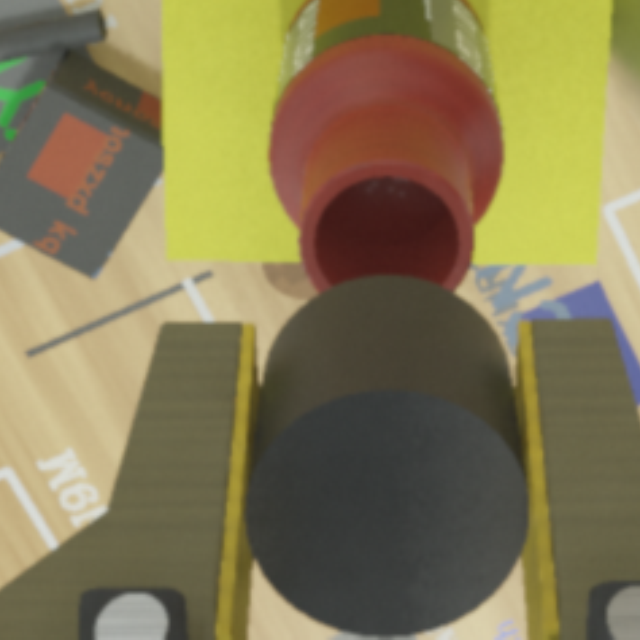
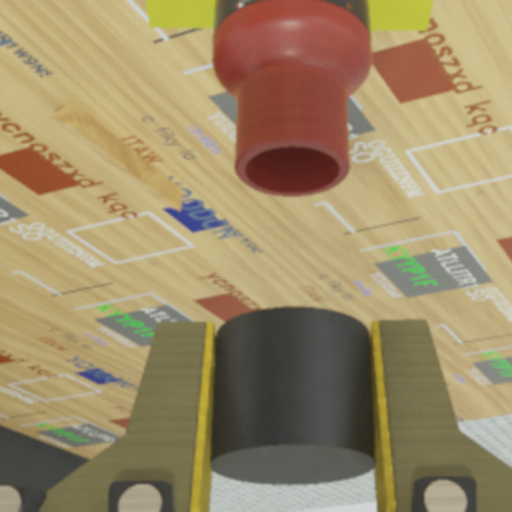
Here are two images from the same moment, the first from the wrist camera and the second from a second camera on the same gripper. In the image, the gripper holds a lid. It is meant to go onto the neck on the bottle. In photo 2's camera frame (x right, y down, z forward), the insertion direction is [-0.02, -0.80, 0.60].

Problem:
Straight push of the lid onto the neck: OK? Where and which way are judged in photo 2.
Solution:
Yes. It's lined up and straight, so guide it straight on.
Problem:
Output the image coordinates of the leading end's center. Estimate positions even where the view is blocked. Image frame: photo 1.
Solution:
(387, 387)
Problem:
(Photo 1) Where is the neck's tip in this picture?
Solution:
(386, 243)
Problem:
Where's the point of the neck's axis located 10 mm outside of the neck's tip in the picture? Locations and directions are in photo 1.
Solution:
(386, 294)
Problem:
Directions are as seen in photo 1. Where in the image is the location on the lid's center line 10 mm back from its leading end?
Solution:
(387, 459)
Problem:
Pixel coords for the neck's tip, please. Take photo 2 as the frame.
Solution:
(292, 170)
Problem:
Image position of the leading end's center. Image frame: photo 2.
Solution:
(292, 334)
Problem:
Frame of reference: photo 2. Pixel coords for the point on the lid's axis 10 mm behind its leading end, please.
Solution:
(293, 409)
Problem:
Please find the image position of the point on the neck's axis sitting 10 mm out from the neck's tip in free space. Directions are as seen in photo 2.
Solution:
(292, 231)
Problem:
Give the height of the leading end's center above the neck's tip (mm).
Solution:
25.2
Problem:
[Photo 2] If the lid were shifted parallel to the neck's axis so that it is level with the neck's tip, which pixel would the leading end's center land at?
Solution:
(292, 170)
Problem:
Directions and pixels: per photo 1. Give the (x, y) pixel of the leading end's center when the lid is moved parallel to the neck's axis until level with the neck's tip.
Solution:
(386, 242)
